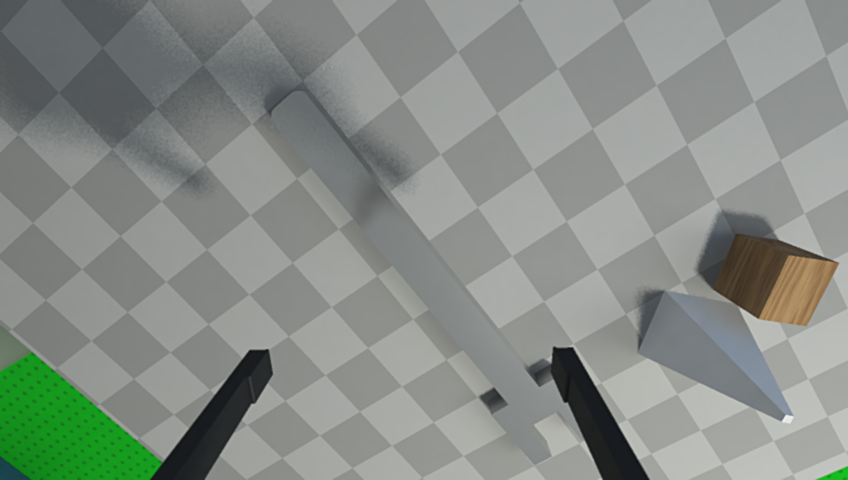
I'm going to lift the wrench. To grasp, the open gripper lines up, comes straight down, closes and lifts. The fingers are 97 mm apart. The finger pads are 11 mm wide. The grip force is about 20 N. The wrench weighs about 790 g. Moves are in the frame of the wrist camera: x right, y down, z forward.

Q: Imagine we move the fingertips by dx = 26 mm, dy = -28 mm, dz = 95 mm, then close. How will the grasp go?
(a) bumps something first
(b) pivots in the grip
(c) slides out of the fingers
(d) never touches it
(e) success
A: b

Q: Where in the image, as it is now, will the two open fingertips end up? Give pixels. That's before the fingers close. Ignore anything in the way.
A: (376, 264) and (542, 262)

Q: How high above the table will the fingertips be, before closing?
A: 8 mm
